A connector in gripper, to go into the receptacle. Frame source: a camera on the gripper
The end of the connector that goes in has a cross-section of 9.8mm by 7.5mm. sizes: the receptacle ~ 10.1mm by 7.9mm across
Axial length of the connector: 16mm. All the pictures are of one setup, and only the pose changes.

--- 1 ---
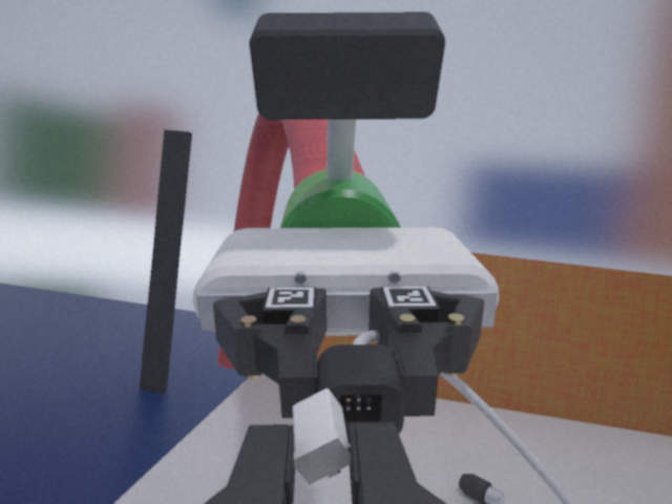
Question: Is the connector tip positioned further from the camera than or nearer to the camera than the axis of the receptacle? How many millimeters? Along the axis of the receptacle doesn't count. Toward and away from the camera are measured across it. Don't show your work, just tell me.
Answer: nearer, 1.6 mm
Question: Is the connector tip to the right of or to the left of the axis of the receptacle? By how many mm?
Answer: left, 10.3 mm
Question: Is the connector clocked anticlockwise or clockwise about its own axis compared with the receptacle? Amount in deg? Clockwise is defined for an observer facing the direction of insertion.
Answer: anticlockwise, 29°
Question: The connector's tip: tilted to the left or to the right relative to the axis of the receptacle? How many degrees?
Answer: left, 4°
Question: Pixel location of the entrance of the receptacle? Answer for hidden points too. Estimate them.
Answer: (360, 408)
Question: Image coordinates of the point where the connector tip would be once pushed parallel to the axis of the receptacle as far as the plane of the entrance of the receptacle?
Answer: (317, 405)

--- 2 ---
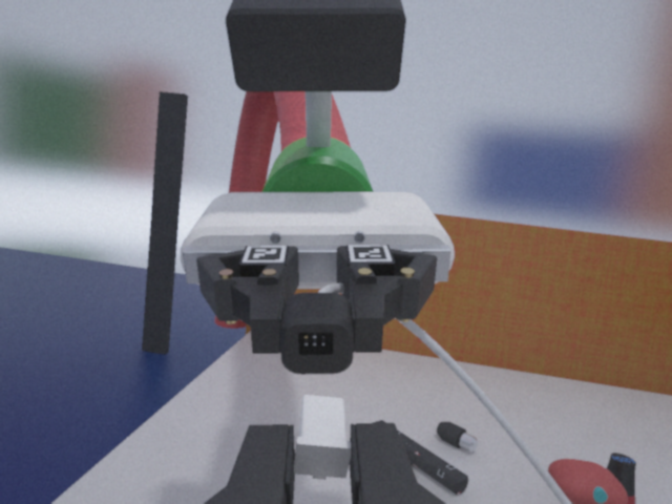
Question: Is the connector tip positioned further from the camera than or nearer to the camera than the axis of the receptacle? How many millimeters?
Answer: further, 0.8 mm
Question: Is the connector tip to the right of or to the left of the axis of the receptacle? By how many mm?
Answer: right, 1.6 mm
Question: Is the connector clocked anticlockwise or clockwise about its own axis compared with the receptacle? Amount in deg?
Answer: clockwise, 8°
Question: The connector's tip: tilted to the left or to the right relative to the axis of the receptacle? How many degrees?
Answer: 0°
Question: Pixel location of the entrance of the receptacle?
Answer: (316, 343)
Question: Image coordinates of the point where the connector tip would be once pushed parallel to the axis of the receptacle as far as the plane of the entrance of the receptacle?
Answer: (321, 346)

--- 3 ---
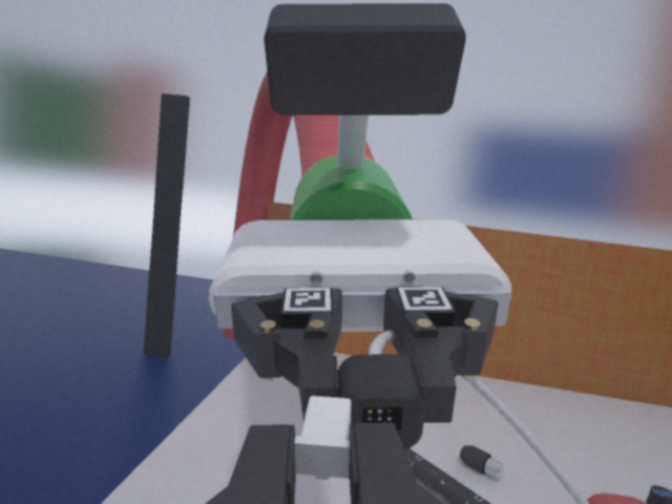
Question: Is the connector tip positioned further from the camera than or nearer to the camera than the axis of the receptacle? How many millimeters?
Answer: nearer, 6.7 mm
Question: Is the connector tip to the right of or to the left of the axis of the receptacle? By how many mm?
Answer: left, 12.4 mm
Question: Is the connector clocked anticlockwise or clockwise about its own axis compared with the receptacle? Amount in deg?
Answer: 0°
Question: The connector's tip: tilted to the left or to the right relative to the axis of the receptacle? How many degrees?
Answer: right, 7°
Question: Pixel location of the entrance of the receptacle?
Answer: (382, 419)
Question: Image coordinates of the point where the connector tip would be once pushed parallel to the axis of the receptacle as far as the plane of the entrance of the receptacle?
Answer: (330, 403)
